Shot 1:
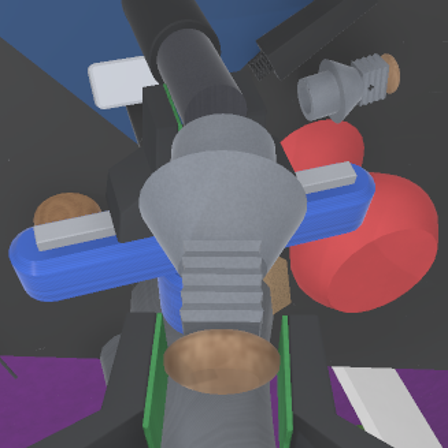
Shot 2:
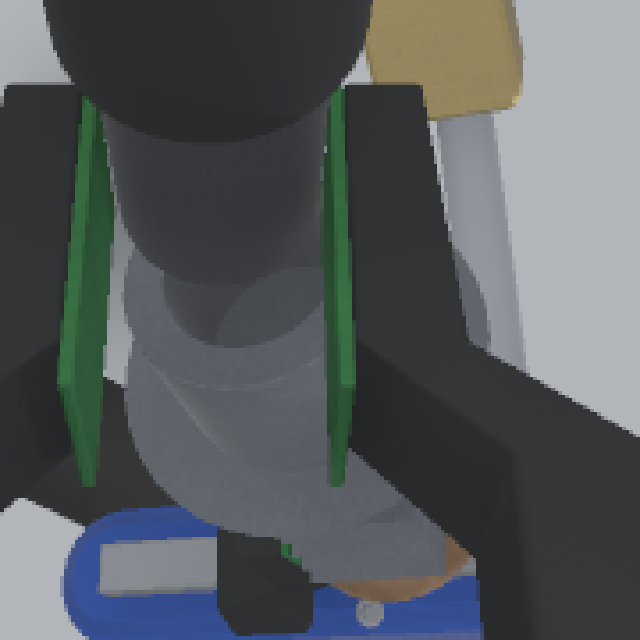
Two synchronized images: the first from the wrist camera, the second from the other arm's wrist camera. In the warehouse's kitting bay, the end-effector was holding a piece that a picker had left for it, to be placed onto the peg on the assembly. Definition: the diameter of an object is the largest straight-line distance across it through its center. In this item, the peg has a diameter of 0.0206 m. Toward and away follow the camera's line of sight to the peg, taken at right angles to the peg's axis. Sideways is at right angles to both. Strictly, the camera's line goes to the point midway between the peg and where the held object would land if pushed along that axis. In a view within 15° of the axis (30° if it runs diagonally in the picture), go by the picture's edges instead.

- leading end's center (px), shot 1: [223, 152]
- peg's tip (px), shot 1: [215, 115]
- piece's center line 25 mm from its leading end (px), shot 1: [223, 221]
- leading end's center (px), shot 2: [249, 264]
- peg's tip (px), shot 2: [219, 191]
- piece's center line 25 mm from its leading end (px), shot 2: [310, 368]
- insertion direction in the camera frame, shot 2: [0.00, -0.49, -0.87]
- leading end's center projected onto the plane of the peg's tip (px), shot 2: [248, 199]
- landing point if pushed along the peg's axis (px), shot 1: [206, 119]
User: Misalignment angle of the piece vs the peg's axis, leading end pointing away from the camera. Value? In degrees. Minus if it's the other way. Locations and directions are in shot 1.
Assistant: -3
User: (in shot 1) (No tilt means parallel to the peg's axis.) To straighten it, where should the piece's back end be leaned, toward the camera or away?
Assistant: It should be leaned toward the camera.
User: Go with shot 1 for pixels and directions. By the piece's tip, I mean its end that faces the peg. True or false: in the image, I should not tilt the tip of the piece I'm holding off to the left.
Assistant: False
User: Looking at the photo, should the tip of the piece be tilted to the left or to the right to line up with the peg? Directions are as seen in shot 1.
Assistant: To the left.
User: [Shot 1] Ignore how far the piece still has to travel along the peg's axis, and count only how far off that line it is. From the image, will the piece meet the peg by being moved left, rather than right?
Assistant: No
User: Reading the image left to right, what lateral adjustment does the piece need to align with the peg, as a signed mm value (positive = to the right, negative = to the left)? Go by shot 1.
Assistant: +3 mm
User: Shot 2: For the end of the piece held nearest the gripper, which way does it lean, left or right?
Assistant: right
